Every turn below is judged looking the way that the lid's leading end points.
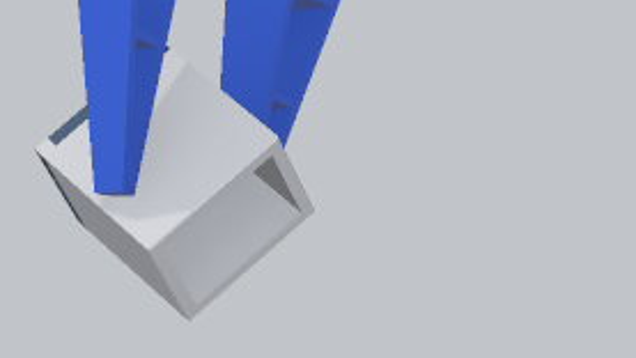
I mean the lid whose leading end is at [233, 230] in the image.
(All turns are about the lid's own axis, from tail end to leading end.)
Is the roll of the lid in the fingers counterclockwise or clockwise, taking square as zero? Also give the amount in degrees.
Counterclockwise, 25°
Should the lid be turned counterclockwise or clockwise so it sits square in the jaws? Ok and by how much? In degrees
Clockwise, 25°
